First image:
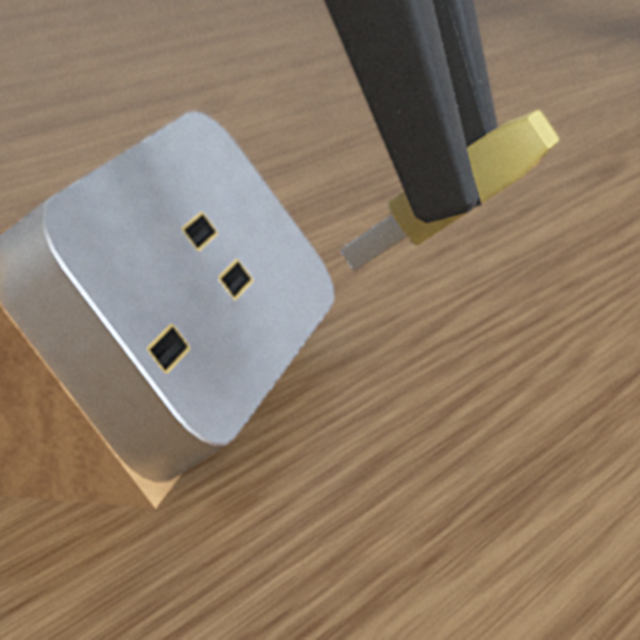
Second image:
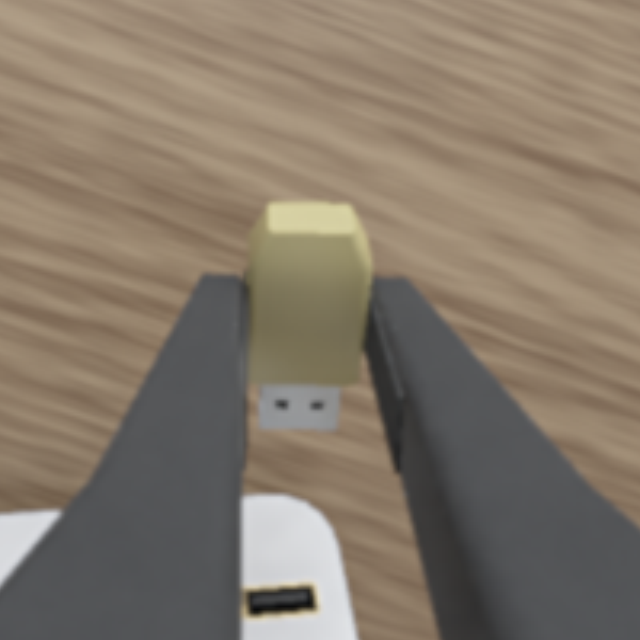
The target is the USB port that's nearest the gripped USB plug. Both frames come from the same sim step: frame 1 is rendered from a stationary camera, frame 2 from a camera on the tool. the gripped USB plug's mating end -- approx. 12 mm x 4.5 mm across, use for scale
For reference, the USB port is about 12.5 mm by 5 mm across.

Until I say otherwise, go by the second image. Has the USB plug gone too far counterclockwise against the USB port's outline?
No
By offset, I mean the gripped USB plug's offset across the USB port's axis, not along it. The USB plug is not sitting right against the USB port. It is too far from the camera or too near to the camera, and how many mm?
Too far from the camera, by 5 mm.
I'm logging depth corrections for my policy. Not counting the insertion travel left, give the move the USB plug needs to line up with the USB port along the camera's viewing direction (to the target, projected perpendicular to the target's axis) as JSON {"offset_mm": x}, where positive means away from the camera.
{"offset_mm": -5}
